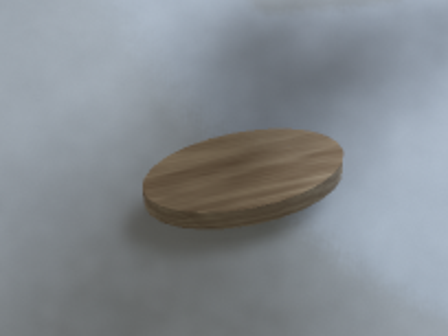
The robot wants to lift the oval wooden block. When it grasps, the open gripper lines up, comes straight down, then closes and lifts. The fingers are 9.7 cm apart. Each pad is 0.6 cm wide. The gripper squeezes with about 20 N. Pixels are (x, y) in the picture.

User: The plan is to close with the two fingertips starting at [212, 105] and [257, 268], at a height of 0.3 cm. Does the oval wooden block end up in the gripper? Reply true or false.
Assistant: true
